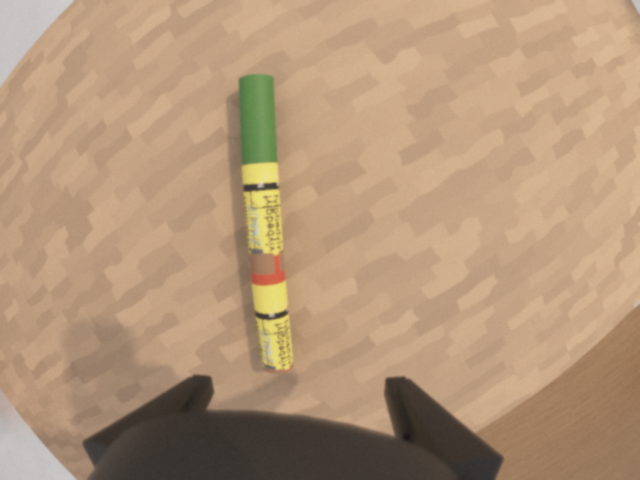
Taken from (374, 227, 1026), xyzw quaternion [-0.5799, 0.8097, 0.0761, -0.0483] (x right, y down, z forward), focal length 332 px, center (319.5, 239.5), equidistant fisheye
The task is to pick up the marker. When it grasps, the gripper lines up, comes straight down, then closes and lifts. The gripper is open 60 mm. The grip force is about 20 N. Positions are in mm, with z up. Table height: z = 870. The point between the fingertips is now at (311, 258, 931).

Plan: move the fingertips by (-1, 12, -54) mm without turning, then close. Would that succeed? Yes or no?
Yes
